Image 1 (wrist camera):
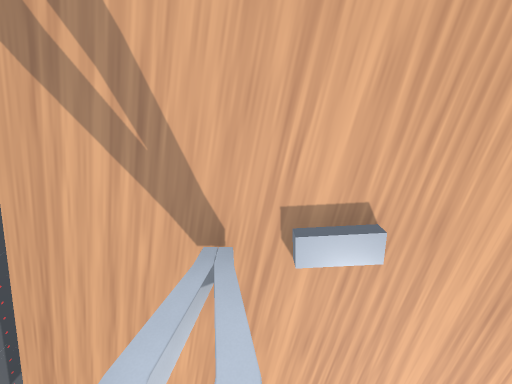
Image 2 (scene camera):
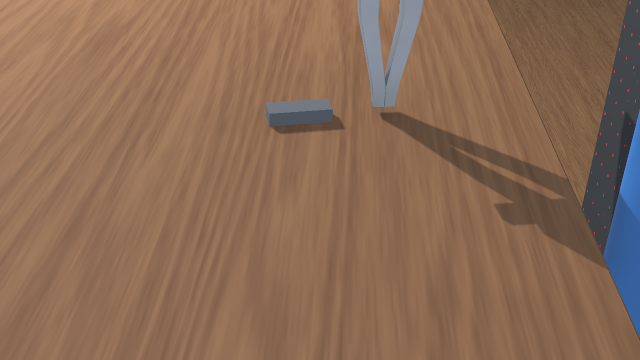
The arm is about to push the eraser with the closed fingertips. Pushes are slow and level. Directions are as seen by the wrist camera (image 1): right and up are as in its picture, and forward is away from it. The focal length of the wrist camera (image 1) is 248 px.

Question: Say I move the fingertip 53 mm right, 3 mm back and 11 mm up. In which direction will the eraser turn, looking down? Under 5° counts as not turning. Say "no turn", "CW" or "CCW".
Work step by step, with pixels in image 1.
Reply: The push goes from [218, 256] to [308, 238].
In image 1, it goes mostly right.
The center of mass is at [337, 246].
The push's line passes above the center of mass.
Pushing right, above the center of mass, turns it clockwise.
Answer: CW

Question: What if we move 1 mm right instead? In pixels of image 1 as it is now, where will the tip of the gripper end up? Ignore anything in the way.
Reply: [220, 256]

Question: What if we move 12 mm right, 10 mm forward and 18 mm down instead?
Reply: [239, 280]
